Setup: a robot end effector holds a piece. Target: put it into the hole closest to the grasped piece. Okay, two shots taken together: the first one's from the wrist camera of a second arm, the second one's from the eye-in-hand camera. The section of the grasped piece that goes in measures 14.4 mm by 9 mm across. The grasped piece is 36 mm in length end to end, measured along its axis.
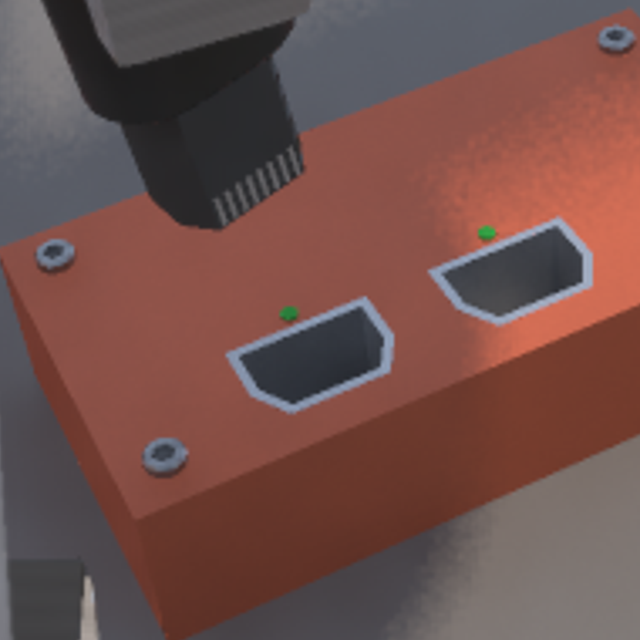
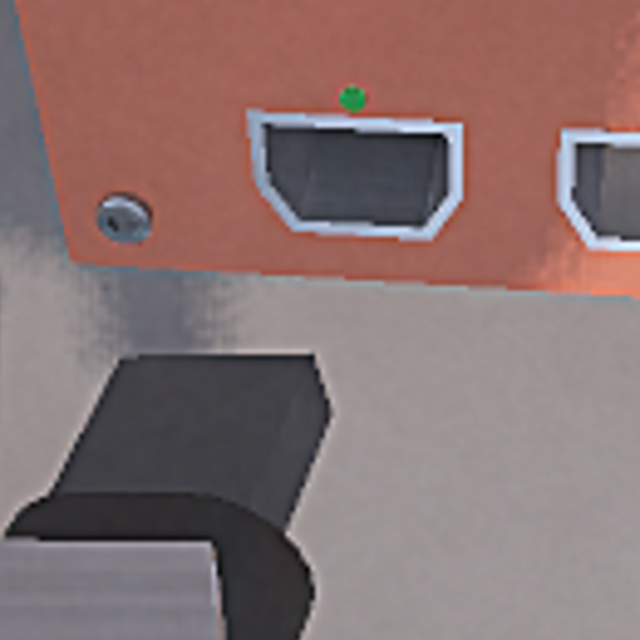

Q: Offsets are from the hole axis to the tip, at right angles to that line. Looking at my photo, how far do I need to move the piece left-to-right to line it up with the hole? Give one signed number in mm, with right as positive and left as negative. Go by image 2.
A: +5 mm
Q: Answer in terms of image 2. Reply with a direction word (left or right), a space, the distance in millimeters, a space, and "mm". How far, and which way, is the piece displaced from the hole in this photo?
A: left 5 mm
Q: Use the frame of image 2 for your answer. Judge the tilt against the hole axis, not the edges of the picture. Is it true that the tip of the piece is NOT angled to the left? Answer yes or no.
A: yes
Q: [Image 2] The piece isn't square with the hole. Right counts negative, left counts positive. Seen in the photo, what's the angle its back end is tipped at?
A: 7°
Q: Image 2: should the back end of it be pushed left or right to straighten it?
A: right
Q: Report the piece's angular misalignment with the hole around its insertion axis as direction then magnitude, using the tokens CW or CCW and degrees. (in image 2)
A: CCW 12
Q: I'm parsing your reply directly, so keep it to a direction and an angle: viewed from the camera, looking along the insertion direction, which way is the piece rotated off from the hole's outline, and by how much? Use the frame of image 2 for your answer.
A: counterclockwise 12°
